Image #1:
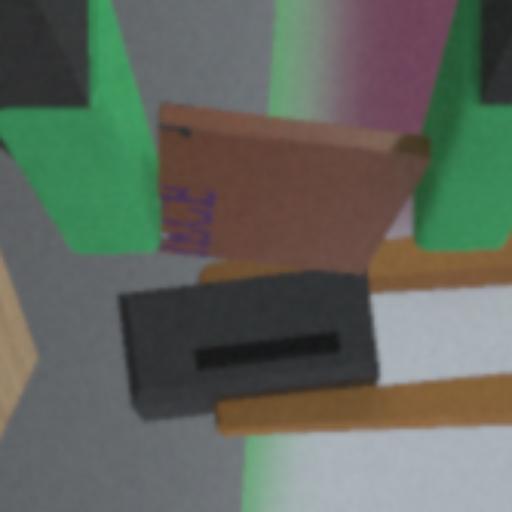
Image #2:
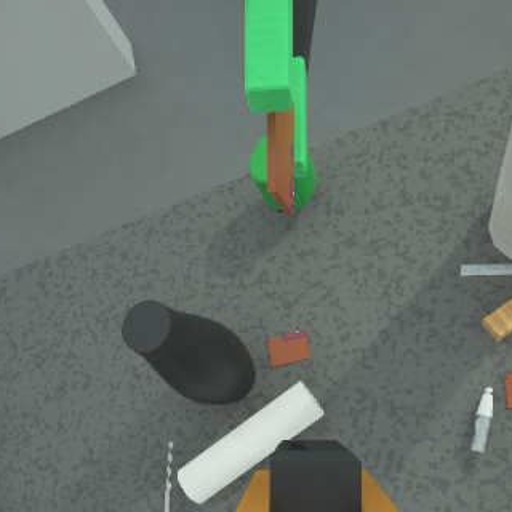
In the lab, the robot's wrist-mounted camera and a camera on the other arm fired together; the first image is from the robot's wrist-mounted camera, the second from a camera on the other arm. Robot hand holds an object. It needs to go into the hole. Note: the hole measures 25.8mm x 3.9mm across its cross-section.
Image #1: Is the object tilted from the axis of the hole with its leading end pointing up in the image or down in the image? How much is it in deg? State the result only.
1° down
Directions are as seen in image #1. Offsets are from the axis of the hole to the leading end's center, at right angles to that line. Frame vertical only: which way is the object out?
Toward the bottom
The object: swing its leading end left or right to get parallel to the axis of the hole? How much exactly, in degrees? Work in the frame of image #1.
7° right
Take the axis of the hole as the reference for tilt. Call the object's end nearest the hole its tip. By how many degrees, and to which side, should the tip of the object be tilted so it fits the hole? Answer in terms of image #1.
7° to the right
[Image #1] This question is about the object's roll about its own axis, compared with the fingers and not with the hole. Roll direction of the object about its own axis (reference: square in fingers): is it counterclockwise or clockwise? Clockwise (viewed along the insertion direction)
clockwise
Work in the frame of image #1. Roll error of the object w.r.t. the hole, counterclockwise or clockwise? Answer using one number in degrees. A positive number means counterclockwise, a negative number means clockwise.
-11
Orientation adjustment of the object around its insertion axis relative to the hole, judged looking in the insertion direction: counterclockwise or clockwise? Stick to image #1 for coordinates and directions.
counterclockwise
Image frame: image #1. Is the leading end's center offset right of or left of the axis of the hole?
right
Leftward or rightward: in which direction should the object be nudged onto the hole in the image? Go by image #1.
Leftward
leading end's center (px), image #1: [262, 255]
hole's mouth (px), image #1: [267, 351]
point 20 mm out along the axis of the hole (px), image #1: [264, 321]
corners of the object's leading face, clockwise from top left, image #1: [158, 234], [363, 257], [362, 275], [157, 252]
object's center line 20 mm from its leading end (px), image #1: [282, 186]
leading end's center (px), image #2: [282, 205]
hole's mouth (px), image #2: [297, 445]
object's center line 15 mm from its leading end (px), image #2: [281, 147]
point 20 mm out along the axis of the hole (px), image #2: [297, 369]
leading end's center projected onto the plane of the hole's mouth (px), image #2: [281, 445]
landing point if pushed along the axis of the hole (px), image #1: [272, 373]
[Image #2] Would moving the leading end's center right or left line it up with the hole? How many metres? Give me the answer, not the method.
0.004 m right
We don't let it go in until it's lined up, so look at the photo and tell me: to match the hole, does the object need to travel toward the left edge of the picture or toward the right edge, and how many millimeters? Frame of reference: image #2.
Toward the right edge, 4 mm
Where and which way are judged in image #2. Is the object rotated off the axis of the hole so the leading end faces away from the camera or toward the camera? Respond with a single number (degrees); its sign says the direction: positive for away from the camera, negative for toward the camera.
7
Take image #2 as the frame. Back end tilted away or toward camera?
toward
